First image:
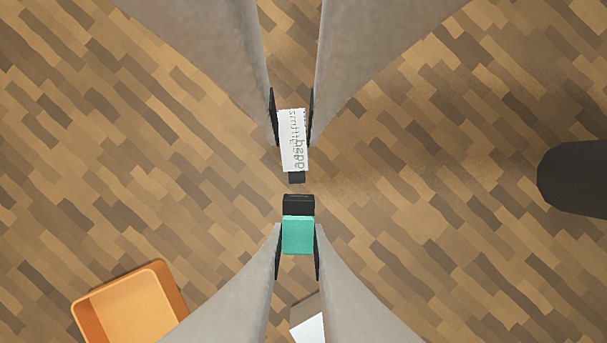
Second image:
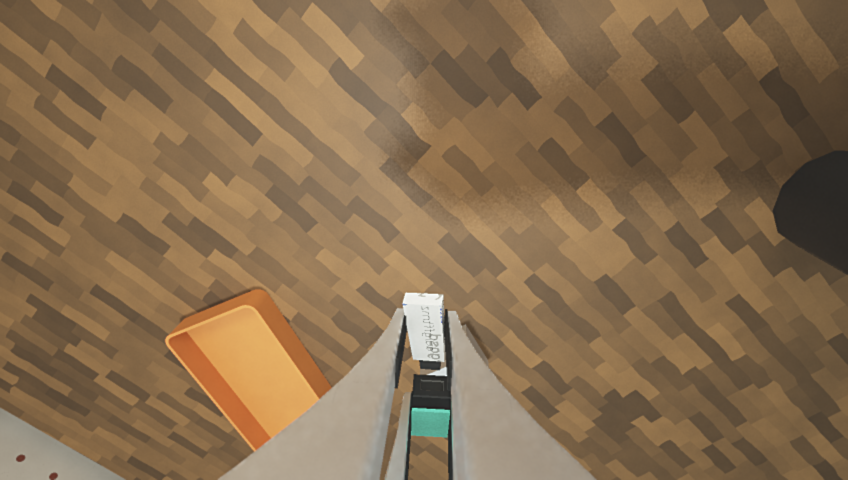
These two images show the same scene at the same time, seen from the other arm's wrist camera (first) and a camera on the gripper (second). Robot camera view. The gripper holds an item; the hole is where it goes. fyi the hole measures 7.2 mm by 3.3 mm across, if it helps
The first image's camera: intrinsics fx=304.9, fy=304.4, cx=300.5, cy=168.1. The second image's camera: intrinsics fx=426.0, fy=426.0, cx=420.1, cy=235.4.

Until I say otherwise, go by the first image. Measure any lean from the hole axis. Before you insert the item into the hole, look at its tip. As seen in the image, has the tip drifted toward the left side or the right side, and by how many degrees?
The right side, 7 degrees

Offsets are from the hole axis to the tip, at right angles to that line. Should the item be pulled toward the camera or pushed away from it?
pulled

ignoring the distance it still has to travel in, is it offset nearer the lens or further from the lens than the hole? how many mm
further from the lens, 3.6 mm

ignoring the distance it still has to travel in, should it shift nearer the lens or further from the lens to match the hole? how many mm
nearer the lens, 3.6 mm

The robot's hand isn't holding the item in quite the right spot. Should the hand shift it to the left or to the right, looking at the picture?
It should shift it to the right.

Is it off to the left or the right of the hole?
left
